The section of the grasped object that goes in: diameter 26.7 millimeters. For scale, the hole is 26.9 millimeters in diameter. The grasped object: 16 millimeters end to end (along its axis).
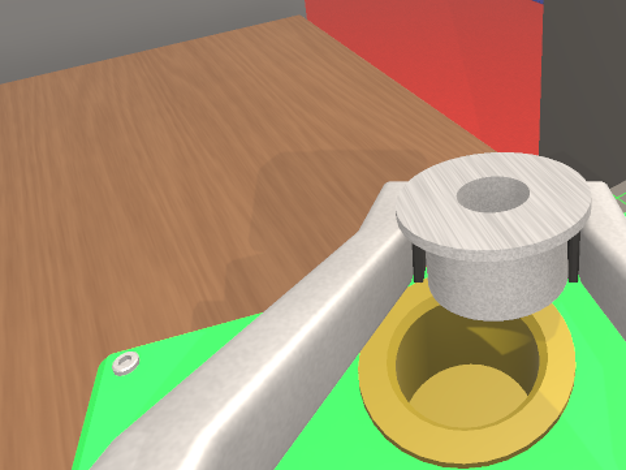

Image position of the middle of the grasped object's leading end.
(497, 272)
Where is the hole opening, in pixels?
(467, 350)
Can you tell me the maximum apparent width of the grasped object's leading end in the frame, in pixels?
140
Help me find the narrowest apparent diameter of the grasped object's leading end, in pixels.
87
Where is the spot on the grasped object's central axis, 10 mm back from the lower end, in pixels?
(495, 224)
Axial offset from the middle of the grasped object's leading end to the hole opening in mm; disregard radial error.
12.0 mm
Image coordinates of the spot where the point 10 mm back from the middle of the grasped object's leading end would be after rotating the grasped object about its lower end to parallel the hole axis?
(498, 229)
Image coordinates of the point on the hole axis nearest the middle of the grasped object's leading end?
(466, 301)
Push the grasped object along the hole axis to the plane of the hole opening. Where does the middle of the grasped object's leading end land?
(497, 319)
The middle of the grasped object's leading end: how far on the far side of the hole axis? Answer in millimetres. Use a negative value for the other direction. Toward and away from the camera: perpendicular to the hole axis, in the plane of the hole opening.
+6.8
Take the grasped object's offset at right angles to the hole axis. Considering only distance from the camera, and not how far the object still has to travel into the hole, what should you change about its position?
Move it closer to the camera
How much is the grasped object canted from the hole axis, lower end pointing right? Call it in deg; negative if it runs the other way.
+2.9
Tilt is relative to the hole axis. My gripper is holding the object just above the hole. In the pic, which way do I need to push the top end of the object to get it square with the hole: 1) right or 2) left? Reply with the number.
1
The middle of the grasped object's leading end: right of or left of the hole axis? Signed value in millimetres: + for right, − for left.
+5.9
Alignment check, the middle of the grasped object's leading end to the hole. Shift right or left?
left
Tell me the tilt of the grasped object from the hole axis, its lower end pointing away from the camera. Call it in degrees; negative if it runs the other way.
-9.5
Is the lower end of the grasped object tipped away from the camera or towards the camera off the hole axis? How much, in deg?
9.5 degrees towards
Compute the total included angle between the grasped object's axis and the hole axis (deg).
10.0
